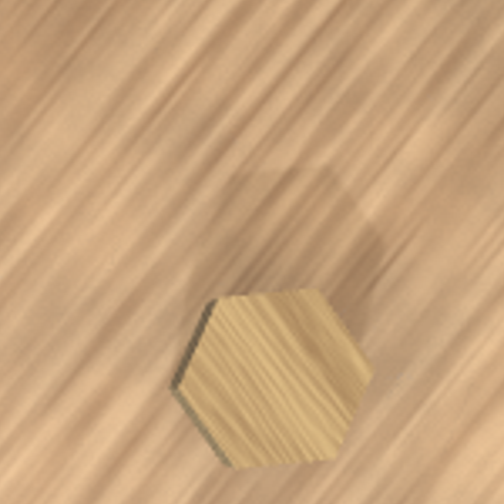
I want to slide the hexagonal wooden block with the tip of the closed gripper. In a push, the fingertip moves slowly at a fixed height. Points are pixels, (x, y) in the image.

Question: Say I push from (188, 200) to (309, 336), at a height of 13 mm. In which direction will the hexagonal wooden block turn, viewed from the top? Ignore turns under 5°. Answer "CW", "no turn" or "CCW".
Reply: CW
